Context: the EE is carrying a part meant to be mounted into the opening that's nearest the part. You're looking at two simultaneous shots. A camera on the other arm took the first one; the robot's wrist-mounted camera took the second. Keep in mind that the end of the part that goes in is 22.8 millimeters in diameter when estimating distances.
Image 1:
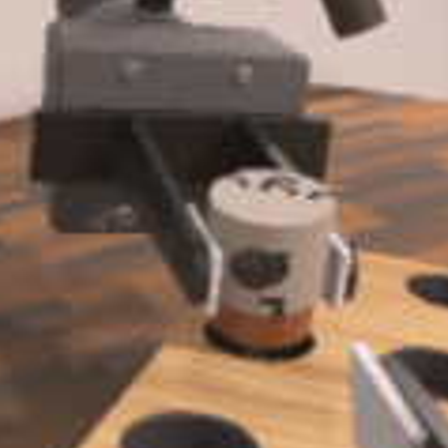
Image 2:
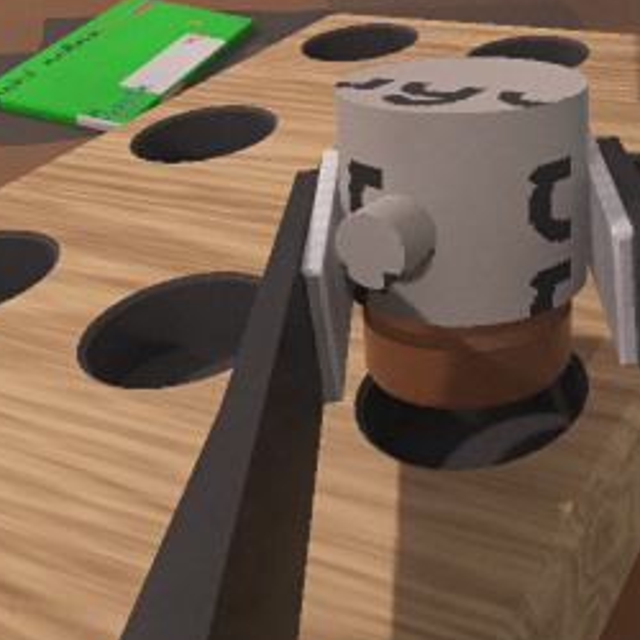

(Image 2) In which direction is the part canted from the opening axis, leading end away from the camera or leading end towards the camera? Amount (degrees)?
towards, 8°
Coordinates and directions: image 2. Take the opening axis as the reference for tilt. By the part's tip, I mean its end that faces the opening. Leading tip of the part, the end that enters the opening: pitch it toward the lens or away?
Away
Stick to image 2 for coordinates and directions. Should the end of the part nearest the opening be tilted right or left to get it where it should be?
right
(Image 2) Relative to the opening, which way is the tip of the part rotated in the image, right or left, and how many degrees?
Left, 5 degrees
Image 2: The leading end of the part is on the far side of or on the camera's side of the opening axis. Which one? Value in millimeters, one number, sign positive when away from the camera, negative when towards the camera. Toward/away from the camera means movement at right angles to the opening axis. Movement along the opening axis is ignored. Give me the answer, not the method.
+0.3
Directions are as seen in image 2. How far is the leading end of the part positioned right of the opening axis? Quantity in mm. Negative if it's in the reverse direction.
+0.1
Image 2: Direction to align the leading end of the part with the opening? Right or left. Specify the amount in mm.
left, 0.1 mm
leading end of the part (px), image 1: (261, 321)
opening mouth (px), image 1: (259, 335)
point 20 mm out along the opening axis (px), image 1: (269, 254)
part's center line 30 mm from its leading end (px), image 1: (271, 202)
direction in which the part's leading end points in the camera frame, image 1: [-0.05, 0.83, 0.55]
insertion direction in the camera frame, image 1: [-0.09, 0.90, 0.42]
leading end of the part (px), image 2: (469, 359)
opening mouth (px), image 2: (471, 389)
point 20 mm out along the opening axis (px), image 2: (454, 231)
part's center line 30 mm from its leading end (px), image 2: (462, 96)
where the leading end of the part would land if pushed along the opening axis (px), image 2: (472, 387)
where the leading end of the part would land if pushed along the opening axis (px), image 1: (259, 336)
